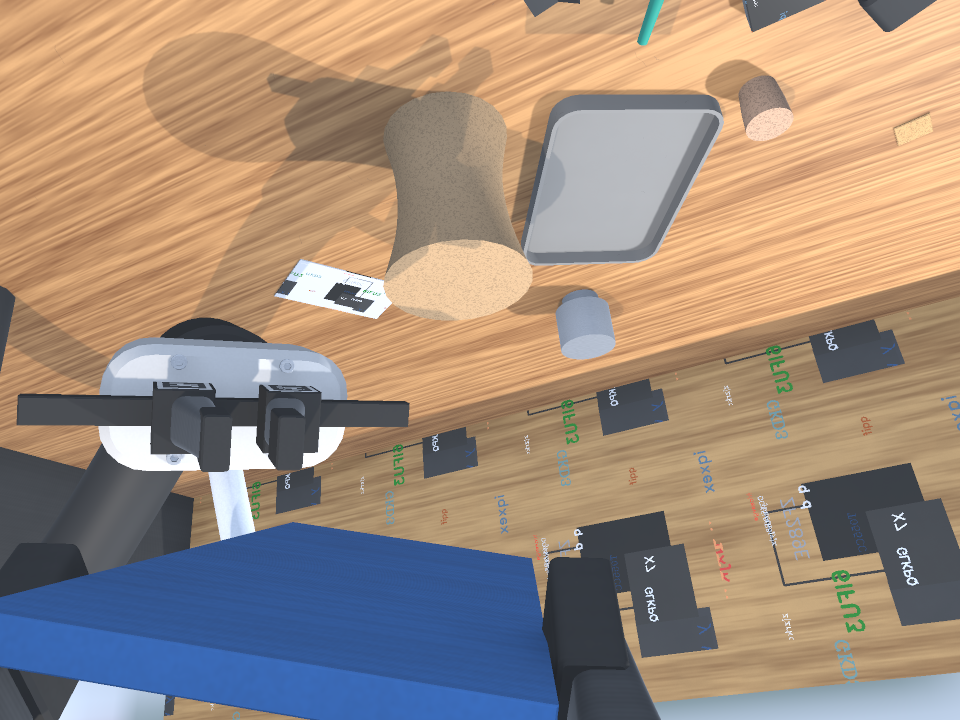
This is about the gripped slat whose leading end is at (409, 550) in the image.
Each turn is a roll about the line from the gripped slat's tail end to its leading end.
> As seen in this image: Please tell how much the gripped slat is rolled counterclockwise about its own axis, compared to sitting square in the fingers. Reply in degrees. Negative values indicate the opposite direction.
-7

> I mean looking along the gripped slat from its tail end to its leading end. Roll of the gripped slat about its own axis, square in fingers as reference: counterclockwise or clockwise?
clockwise
